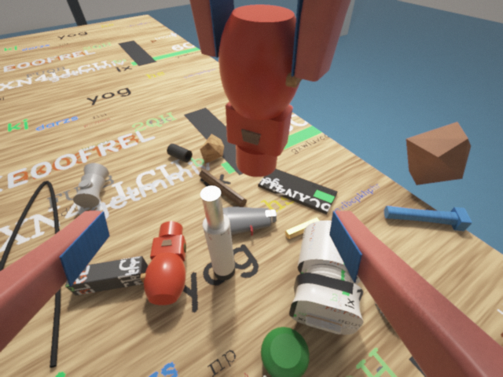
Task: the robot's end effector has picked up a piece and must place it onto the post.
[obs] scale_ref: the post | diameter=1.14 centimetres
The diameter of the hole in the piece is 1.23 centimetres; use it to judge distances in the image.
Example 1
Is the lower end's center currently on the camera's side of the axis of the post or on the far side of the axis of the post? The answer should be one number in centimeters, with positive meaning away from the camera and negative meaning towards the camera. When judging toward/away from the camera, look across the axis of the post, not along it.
-0.95
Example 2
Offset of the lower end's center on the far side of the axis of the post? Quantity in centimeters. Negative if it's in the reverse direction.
-0.95
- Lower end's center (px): (256, 163)
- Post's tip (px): (210, 193)
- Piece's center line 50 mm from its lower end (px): (261, 56)
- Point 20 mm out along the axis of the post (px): (205, 167)
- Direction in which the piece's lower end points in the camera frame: [-0.02, 0.69, 0.73]
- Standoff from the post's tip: 2.78 cm
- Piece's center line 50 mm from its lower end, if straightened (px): (256, 55)
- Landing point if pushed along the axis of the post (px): (256, 201)
